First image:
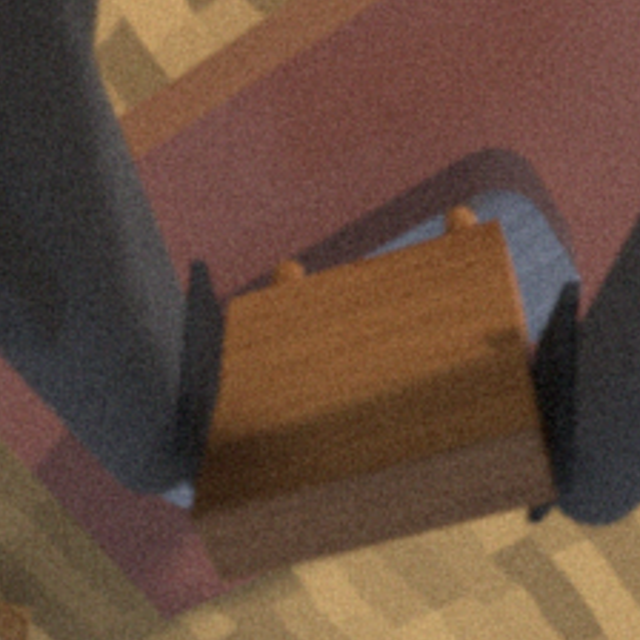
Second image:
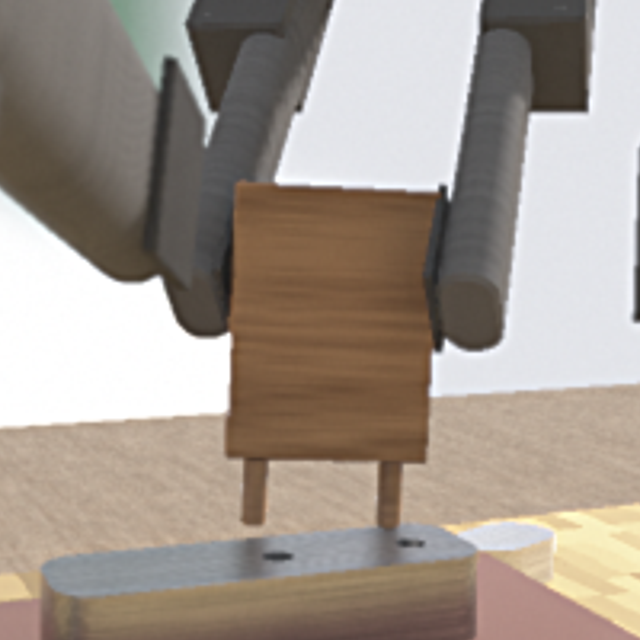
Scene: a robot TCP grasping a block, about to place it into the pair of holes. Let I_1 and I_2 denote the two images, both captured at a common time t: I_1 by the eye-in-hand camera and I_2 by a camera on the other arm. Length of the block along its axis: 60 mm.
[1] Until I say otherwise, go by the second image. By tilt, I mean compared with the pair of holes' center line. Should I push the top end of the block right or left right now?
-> Left
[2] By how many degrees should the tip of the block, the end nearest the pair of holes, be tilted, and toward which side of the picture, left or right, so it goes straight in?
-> 2° to the right
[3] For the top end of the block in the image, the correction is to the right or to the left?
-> left
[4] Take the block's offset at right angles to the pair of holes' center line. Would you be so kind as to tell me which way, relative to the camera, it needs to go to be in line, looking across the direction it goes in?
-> Toward the camera
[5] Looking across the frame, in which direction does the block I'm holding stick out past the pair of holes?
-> To the left.
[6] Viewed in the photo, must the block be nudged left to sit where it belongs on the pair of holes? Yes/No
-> No
